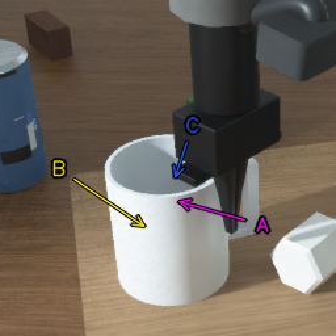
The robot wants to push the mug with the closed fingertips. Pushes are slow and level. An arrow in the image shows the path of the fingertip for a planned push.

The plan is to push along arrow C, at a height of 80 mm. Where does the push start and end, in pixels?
From (186, 142) to (175, 176)

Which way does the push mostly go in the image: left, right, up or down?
down

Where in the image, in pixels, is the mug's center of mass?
(177, 225)

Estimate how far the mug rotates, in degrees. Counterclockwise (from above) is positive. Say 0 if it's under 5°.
0
